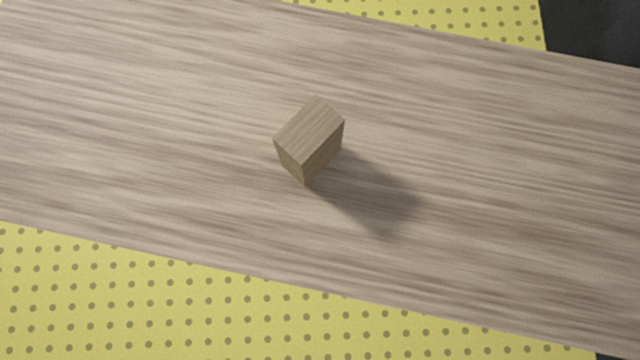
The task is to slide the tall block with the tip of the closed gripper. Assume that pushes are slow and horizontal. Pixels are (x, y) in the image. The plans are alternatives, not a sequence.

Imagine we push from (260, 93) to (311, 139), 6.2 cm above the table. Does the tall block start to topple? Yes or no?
Yes

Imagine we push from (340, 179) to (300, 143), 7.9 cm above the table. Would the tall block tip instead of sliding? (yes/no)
yes
